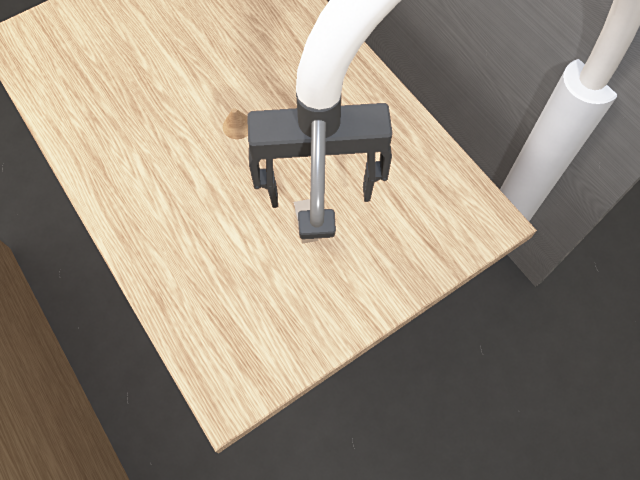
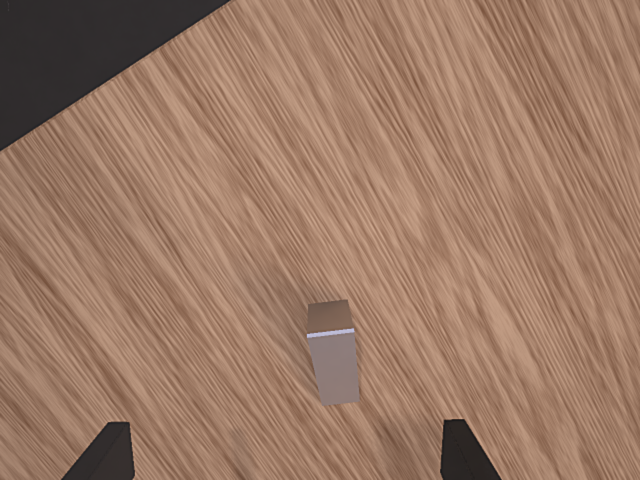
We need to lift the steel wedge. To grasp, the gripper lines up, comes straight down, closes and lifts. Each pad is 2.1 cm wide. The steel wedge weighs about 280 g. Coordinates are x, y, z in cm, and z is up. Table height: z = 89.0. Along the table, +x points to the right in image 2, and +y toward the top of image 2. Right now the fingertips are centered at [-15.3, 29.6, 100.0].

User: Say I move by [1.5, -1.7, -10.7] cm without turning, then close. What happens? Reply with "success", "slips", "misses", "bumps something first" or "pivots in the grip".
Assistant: success
